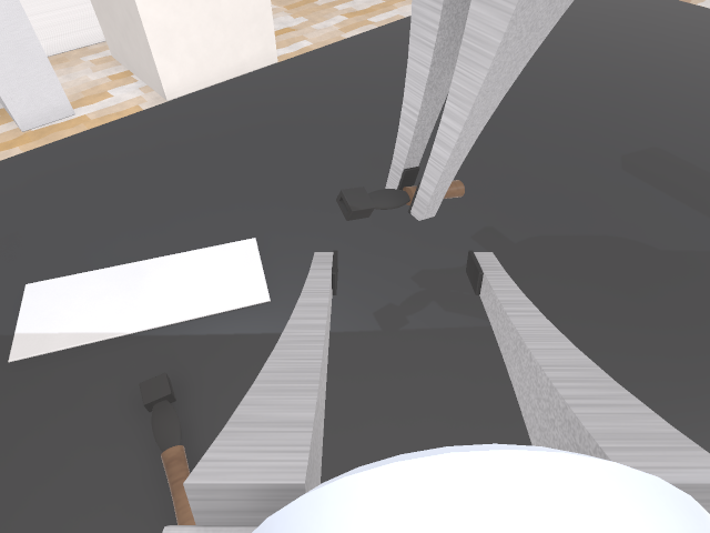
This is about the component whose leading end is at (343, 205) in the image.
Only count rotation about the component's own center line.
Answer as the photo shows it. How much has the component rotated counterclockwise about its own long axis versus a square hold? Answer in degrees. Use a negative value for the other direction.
-17
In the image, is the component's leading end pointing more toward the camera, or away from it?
Toward
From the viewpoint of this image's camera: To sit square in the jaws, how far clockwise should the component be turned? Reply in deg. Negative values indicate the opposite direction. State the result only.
-17
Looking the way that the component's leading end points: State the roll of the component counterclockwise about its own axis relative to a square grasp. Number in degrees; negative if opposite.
17
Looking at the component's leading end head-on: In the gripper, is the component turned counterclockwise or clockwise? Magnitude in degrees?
17° clockwise
